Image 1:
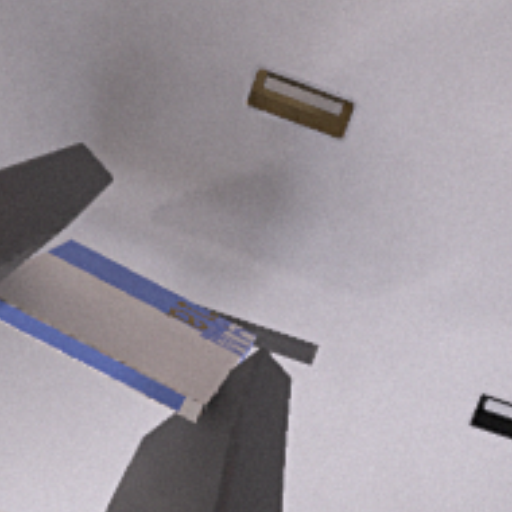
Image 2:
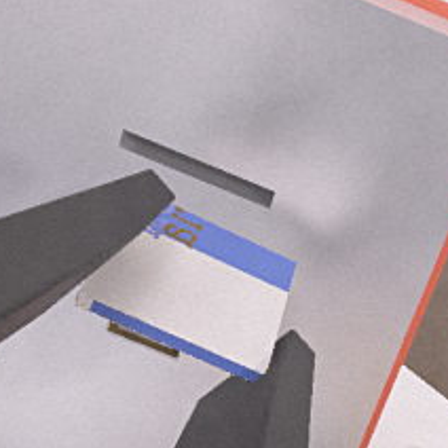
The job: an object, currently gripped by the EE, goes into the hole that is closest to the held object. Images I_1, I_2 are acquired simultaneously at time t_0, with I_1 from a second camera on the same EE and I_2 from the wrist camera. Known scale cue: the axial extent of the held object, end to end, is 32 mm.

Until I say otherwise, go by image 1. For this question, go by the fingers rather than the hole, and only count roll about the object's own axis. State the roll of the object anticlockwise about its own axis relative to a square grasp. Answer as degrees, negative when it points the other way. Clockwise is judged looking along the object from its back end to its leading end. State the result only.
+23.3
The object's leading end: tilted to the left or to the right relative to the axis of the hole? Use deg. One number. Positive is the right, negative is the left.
+8.2
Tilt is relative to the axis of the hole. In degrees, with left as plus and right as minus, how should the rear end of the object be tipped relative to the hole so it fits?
-8.2°
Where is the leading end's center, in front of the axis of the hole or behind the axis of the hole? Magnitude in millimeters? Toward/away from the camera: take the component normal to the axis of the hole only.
4.8 mm in front
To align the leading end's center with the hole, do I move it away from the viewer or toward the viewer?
Away
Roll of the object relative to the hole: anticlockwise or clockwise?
Clockwise
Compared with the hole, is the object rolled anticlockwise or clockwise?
Clockwise
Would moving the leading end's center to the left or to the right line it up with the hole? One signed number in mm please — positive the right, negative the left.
+7.7
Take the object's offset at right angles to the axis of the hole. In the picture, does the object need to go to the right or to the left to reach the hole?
It needs to go to the right.
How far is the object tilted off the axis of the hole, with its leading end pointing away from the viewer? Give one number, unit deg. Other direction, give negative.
+4.4
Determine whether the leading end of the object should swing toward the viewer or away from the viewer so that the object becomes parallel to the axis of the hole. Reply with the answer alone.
Toward
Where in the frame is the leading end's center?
[161, 295]
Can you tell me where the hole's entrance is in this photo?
[221, 324]
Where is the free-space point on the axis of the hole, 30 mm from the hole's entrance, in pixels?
[204, 411]
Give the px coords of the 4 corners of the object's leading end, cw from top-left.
[72, 238], [257, 335], [249, 351], [64, 254]
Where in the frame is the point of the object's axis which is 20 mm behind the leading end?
[118, 329]
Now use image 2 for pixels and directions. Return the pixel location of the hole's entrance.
[196, 169]
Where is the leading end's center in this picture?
[218, 232]
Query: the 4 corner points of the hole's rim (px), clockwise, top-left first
[123, 129], [275, 191], [269, 208], [118, 146]
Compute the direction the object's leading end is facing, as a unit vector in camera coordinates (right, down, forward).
[0.00, -0.47, 0.88]
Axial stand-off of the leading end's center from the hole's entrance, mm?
9.8 mm
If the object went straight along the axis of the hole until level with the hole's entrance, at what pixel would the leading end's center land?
[238, 213]
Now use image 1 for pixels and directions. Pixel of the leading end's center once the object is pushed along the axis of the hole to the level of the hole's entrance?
[169, 272]
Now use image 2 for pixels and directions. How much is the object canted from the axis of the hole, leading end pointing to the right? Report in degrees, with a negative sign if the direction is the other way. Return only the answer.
-6.5
